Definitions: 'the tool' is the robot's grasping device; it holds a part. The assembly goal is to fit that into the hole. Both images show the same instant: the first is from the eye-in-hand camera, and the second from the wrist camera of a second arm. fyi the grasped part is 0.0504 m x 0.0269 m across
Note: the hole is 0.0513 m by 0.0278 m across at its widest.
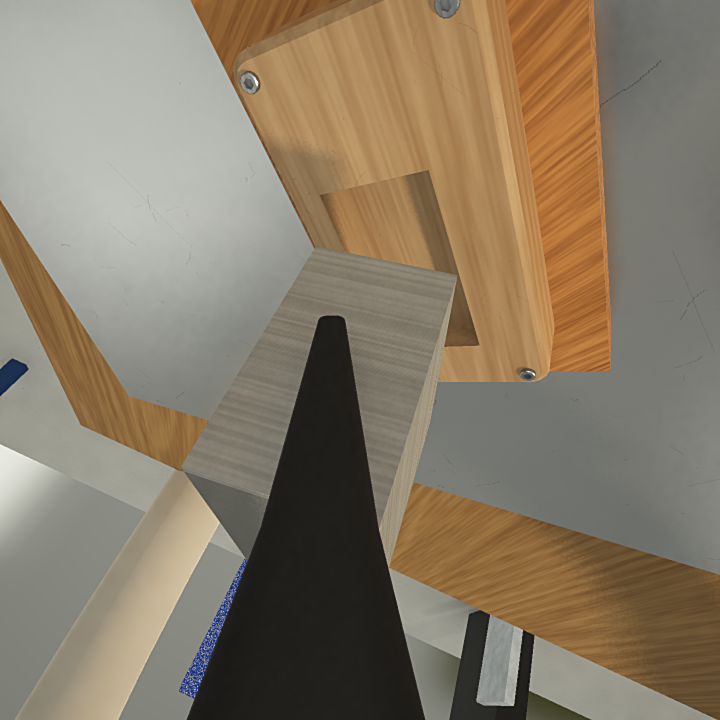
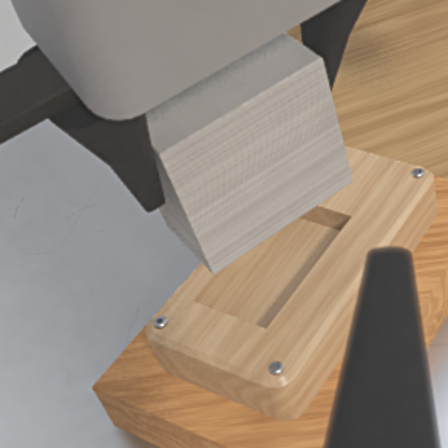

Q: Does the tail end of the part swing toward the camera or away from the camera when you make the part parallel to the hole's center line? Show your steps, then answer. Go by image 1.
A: Leading end at (382, 346)
10 mm back along its center line: (368, 381)
If it were straight, that would be at (367, 379)
The difference has a component of 1.3 px away from the camera
At about 2.79 px/mm, that's 1.3 / 2.79 = 0.5 mm
Its tail end leans asin(0.5 / 10) = 3° that way, so its leading end points toward the camera
So: Toward
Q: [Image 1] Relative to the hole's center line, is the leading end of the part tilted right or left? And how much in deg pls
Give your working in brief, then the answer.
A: Leading end at (382, 346)
10 mm back along its center line: (368, 381)
If it were straight, that would be at (367, 379)
The difference has a component of 1.5 px right
At about 4.73 px/mm, that's 1.5 / 4.73 = 0.3 mm
Its tail end leans asin(0.3 / 10) = 2° that way, so its leading end points left
So: 2° left
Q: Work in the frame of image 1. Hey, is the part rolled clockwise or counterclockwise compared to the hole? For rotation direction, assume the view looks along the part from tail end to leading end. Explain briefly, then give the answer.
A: Across its leading end, its midline runs from (328, 333) to (439, 360)
Matched to the hole, that would run from (333, 348) to (437, 345)
So it's rolled about 23° clockwise
So: Clockwise
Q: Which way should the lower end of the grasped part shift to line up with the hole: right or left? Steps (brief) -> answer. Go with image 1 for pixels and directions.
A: Leading end at (382, 346), hole at (405, 275)
Gap along the axis ≈ 25.5 mm
Pushed straight in, it lands at (412, 278)
Its miss has a component of 7.9 px right
Scale that way ≈ 3.88 px/mm
Offset = 7.9 / 3.88 = 2.0 mm
So: Left
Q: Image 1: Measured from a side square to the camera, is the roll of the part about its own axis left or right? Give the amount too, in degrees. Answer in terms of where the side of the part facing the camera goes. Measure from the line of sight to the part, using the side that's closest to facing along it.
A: 13° left
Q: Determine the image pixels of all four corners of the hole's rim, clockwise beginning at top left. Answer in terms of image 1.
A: (319, 195), (428, 169), (479, 345), (389, 348)
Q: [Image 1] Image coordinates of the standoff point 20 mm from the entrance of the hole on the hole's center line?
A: (381, 327)
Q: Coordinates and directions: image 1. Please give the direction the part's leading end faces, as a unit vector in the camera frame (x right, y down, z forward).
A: [0.32, -0.75, 0.58]
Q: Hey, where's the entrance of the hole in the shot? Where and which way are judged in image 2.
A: (275, 257)
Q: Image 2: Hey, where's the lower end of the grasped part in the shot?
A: (261, 204)
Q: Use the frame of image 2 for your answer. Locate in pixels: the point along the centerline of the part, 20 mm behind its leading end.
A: (244, 157)
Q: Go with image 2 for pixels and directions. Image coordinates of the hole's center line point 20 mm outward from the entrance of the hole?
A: (262, 213)
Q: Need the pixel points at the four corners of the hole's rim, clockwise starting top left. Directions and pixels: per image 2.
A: (282, 195), (351, 216), (266, 328), (192, 301)
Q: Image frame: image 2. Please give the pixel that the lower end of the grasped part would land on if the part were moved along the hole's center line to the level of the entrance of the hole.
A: (278, 260)
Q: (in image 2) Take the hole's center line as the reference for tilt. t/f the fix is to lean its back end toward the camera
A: false
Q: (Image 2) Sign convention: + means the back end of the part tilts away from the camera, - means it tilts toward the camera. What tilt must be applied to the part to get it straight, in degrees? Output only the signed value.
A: +2
